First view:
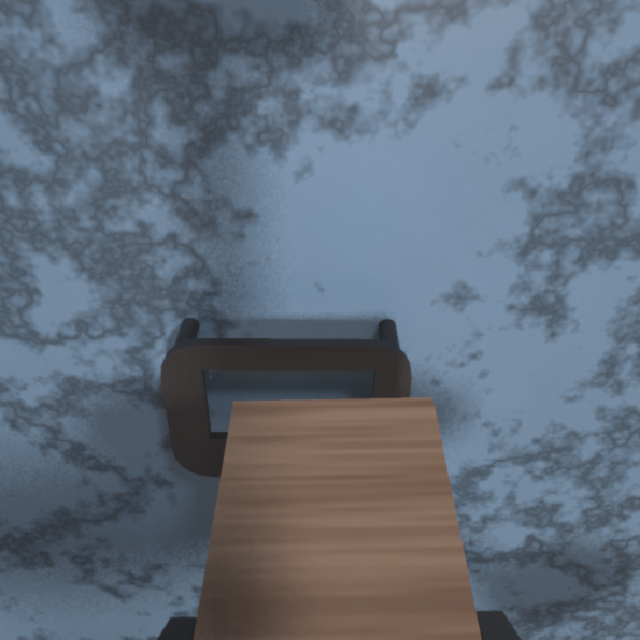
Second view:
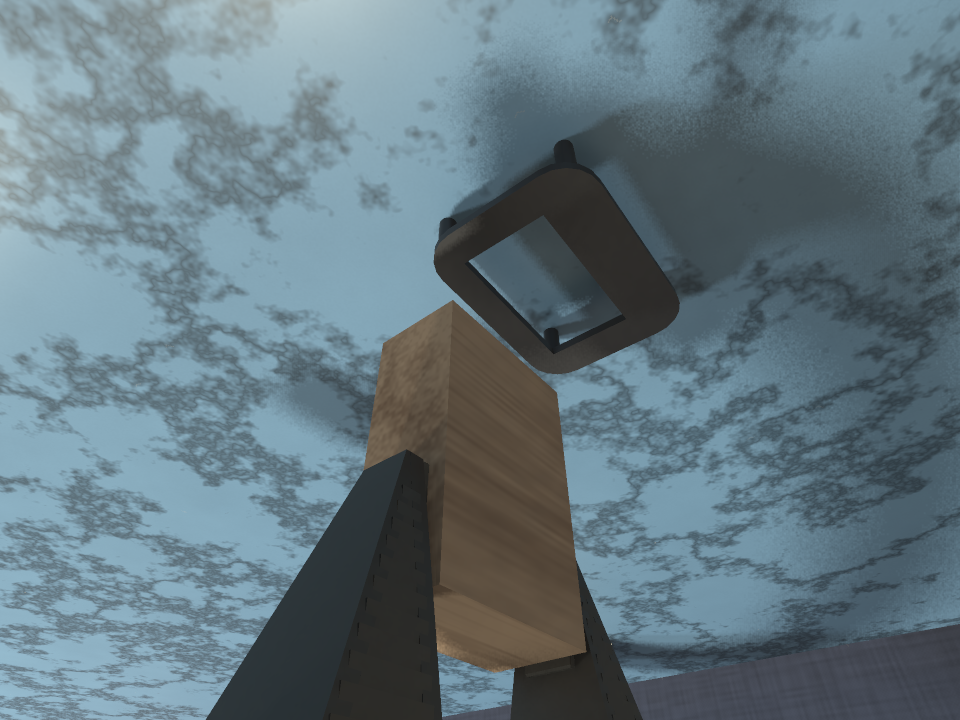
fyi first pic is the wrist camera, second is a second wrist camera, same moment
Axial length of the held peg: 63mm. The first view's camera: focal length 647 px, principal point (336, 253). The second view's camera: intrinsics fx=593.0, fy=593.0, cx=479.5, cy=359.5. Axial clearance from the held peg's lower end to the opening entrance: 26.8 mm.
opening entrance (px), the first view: (289, 406)
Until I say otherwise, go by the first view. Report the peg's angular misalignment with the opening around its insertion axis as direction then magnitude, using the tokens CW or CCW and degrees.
CCW 2
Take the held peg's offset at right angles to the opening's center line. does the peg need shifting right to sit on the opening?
no
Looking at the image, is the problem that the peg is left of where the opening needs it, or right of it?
It's right of it.
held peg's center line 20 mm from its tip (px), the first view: (335, 516)
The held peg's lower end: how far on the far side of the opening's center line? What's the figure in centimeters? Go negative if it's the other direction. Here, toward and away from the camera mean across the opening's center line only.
-1.77
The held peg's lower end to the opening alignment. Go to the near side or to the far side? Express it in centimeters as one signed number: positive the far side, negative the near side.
1.77
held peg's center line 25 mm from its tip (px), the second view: (473, 453)
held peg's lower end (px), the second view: (474, 369)
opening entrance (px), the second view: (549, 292)
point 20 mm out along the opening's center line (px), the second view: (555, 344)
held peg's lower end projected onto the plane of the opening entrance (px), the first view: (332, 355)
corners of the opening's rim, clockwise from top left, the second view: (464, 263), (543, 215), (626, 319), (553, 354)
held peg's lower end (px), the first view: (333, 436)
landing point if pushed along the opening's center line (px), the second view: (474, 297)
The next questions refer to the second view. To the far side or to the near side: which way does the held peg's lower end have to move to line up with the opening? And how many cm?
0.01 cm to the near side
